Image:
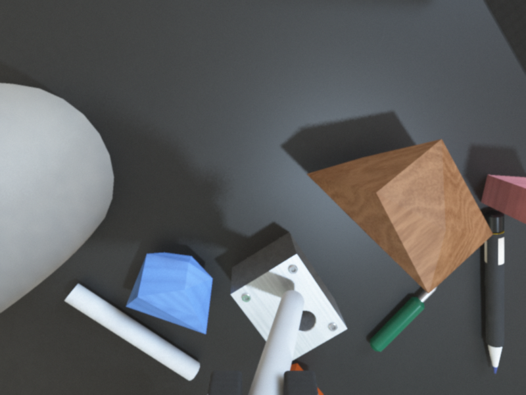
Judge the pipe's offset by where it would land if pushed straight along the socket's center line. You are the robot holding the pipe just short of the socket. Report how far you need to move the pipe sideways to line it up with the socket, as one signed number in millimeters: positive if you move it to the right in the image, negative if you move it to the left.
+3.0 mm
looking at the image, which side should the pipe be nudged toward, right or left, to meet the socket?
right
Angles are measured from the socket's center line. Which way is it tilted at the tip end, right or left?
right
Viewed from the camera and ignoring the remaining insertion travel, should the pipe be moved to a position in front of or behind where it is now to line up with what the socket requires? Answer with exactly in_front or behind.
behind
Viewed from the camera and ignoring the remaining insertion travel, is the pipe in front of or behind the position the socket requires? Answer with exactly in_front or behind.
in_front
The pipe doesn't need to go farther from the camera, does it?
Yes, it does.
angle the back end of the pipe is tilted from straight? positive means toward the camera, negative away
+7°
